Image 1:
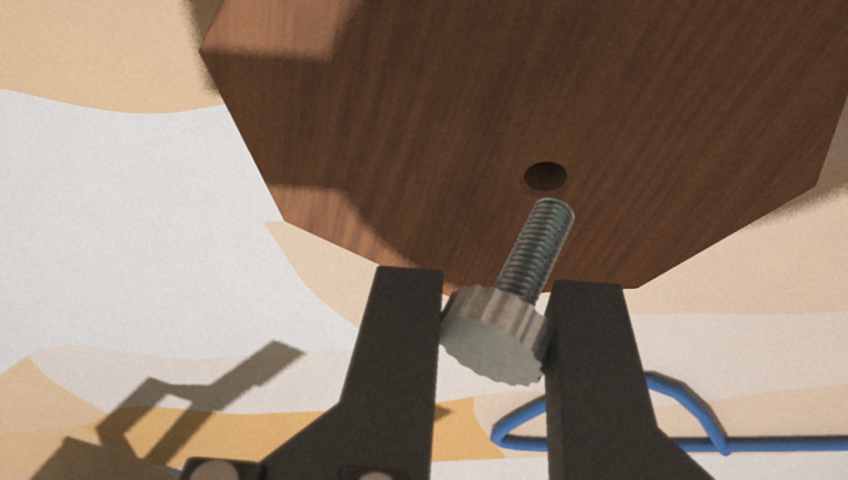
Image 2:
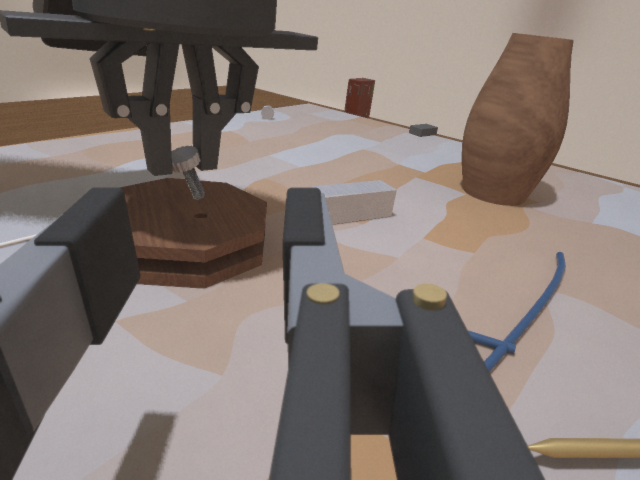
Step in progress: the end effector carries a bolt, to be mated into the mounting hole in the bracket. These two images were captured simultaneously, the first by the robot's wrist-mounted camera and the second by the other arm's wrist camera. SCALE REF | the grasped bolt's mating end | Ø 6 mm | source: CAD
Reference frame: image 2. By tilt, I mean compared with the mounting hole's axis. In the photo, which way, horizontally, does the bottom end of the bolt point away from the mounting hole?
Right

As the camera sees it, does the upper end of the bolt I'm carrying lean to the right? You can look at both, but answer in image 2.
No

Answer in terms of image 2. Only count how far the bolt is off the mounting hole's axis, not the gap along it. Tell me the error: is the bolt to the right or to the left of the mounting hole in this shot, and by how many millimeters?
To the left, 0.7 millimeters

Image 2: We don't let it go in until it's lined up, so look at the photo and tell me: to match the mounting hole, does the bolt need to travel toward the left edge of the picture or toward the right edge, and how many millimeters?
Toward the right edge, 0.7 mm

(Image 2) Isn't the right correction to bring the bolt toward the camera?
Yes

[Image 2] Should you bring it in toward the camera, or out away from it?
In toward the camera

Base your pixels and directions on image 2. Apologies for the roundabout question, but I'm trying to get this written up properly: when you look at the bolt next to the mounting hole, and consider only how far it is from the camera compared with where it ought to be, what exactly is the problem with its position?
It's too far from the camera

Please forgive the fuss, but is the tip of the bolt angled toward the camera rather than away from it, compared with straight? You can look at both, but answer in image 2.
No
